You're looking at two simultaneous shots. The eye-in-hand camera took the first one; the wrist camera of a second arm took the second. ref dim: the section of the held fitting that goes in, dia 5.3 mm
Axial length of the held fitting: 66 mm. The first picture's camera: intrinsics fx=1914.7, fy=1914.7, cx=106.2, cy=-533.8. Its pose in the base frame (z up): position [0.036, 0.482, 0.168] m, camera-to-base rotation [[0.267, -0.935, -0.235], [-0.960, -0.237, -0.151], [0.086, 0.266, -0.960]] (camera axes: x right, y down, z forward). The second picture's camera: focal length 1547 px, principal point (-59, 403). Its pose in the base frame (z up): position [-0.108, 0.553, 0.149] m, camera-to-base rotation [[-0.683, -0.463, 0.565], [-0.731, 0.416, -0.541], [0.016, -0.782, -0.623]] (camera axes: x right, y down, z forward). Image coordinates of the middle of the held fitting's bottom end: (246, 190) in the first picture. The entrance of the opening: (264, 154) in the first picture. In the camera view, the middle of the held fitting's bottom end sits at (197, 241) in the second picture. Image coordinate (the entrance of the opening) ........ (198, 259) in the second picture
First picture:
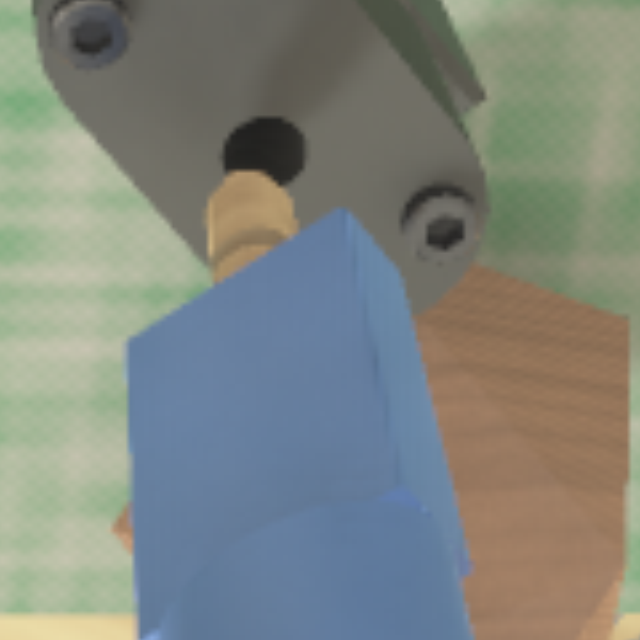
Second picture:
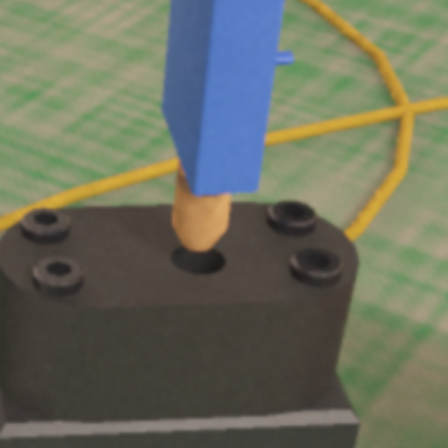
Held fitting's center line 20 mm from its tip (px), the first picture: (279, 432)
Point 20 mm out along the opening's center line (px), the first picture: (326, 381)
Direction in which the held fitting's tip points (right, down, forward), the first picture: [-0.02, -0.27, 0.96]
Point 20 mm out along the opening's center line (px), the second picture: (223, 78)
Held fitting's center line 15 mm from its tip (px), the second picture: (212, 109)
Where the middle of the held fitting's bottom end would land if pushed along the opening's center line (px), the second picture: (193, 268)
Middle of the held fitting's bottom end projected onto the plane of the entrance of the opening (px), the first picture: (238, 159)

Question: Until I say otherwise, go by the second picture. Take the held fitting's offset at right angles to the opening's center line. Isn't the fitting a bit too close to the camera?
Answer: Yes

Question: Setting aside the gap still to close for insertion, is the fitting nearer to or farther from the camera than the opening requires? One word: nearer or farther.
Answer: nearer

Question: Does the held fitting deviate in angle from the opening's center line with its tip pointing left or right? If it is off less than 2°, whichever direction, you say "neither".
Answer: neither

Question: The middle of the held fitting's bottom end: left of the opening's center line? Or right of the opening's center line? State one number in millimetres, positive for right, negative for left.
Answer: 0

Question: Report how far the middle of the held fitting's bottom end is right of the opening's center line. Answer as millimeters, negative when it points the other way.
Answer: 0

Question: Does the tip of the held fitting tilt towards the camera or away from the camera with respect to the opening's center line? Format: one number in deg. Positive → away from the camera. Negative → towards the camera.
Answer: +4

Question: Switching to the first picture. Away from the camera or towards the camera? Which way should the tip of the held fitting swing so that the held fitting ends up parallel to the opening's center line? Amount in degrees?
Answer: 1° towards
